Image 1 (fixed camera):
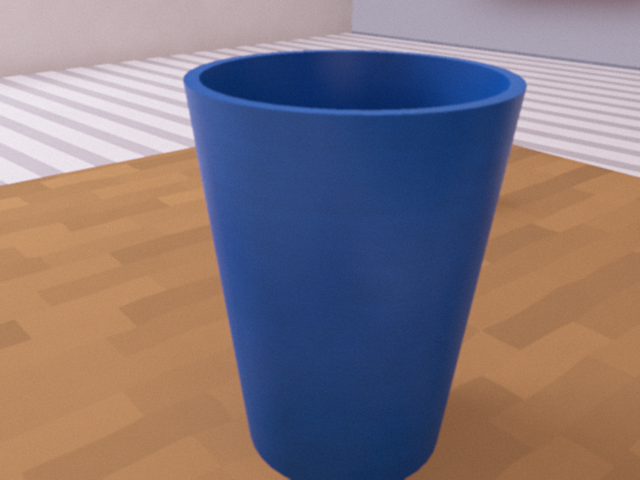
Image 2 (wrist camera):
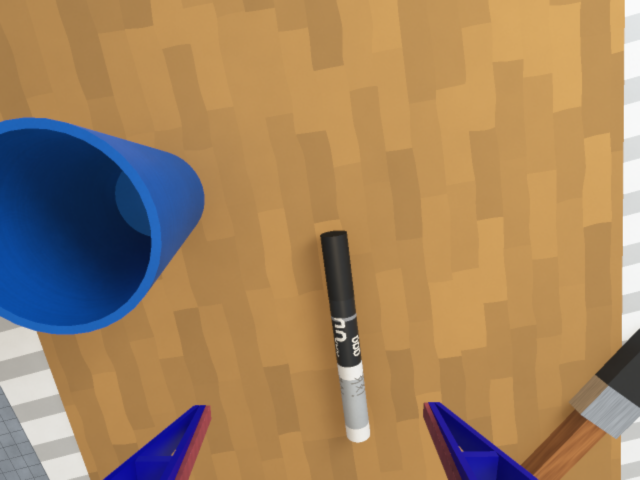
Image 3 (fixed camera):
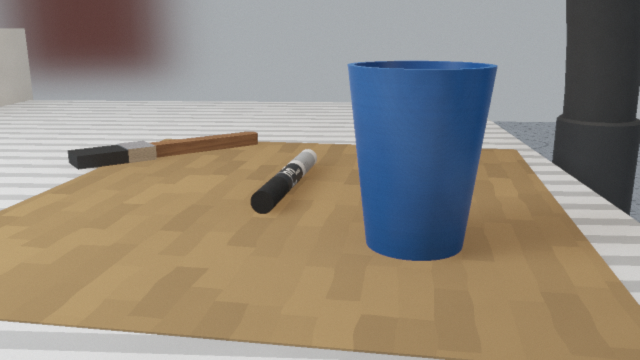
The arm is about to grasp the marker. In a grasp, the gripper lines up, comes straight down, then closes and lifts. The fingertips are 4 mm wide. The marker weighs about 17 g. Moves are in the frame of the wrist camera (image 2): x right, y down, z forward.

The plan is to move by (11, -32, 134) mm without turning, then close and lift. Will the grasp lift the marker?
Yes.

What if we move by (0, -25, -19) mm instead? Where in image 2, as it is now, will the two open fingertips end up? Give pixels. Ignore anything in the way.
(187, 339) and (445, 336)

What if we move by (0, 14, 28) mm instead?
(233, 416) and (402, 414)

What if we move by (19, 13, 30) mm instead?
(289, 412) and (455, 410)

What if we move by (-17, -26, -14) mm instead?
(125, 329) and (368, 326)
